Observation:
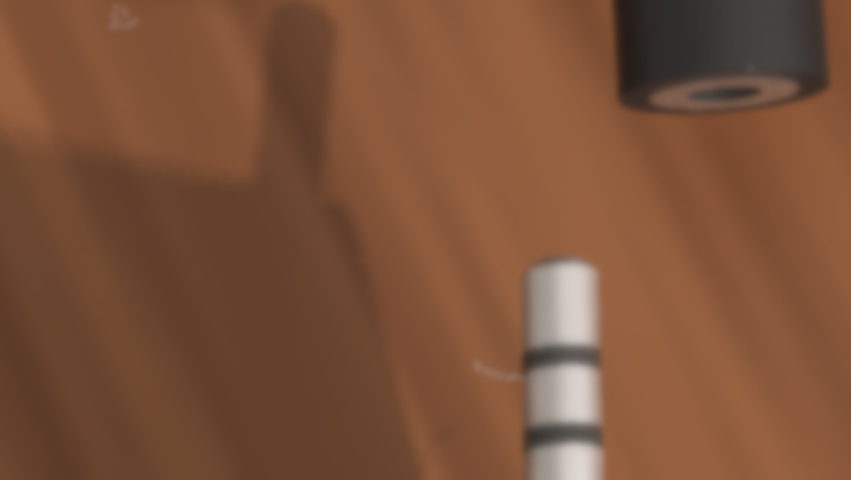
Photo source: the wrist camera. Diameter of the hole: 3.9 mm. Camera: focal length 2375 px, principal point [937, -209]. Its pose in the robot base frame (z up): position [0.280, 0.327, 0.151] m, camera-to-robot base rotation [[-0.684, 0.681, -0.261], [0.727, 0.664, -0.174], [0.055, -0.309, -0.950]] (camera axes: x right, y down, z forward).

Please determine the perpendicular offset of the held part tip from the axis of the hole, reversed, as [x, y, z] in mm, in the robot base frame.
[-6.1, 5.3, -7.9]

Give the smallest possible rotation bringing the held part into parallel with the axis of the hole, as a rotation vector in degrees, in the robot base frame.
[-7, 6, 1]

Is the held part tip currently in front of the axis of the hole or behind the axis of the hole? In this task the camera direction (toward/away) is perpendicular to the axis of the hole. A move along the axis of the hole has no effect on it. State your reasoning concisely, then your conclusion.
Tip at [559, 263], hole at [724, 93]
Gap along the axis ≈ 8.9 mm
Pushed straight in, it lands at [550, 76]
Its miss has a component of 29.7 px toward the viewer
Scale that way ≈ 3.96 px/mm
Offset = 29.7 / 3.96 = 7.5 mm
Final answer: in front

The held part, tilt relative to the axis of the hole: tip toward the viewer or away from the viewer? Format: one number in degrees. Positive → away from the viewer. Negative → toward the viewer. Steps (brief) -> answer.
If it were straight, the held part would be seen about 83° from end-on
It's seen about 74° from end-on
Its tail end leans 83 - 74 = 9° toward the viewer, so its tip points away from the viewer
Final answer: 9

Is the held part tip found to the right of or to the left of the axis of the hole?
left

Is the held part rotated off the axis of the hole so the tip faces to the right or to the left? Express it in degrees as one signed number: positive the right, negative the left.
1

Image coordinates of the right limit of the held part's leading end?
[586, 262]

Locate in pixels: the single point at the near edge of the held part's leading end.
[558, 256]

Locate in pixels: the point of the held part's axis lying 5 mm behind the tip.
[561, 370]

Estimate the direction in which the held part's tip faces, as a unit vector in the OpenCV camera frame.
[-0.09, -0.89, 0.44]

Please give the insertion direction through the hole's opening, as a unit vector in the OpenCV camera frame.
[-0.10, -0.95, 0.30]

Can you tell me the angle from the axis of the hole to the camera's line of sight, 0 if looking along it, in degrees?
79

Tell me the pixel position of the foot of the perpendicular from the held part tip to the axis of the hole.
[736, 268]

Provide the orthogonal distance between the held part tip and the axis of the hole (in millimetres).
11.3
